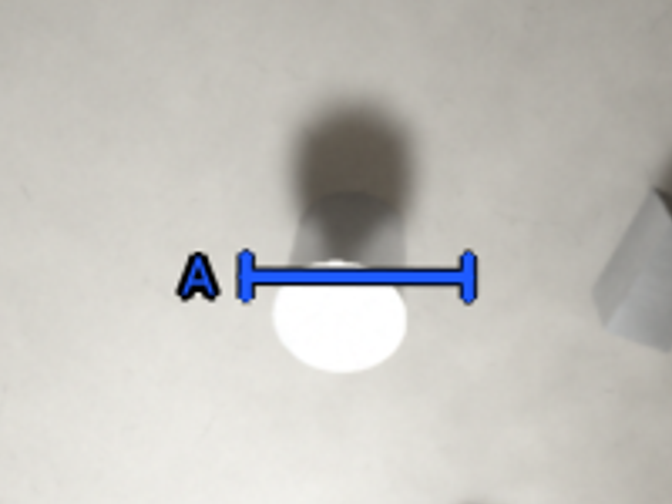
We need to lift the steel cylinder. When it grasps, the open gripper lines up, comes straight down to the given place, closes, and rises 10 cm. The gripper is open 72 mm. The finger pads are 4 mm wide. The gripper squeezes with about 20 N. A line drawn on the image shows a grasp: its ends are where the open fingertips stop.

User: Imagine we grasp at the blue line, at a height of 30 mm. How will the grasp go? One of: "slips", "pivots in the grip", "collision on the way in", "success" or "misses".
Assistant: success
